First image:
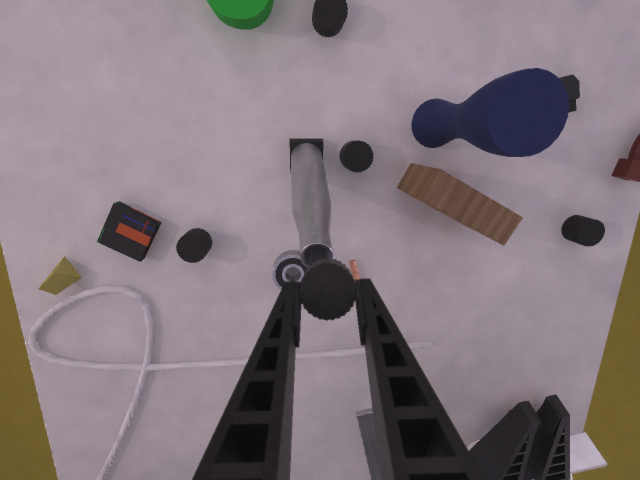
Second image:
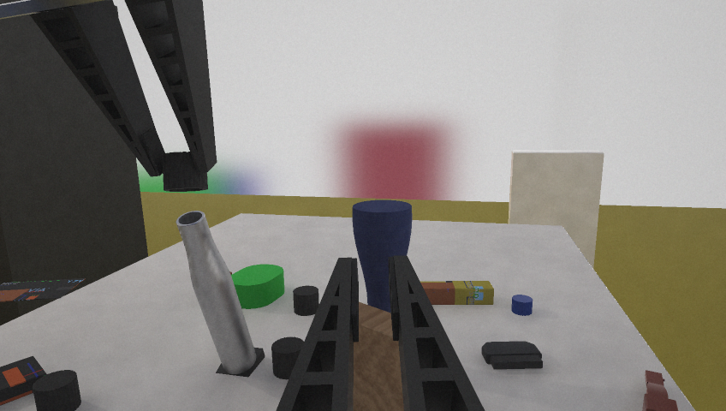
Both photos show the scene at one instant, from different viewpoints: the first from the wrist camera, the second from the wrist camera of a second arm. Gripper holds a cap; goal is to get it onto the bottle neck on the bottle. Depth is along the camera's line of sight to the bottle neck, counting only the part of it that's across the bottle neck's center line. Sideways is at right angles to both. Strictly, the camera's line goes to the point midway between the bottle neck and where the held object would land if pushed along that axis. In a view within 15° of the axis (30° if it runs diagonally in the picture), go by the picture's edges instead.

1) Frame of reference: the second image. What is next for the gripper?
Swing the cap's tail end 15° to the left and 30° toward the viewer, pivoting on its leading end. Shift the cap 2.8 mm to the left and 2.8 mm away from the viewer. Then guide it straight on.
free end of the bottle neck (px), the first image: (316,256)
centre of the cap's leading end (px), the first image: (328,283)
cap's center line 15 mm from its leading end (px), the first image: (327,289)
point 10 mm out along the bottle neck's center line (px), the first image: (318,269)
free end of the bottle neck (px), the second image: (190,217)
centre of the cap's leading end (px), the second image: (186,189)
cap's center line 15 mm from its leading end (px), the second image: (184,163)
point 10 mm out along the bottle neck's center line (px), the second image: (185,203)
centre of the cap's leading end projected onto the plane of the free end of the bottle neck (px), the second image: (195,218)
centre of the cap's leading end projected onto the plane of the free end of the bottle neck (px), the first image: (324,257)
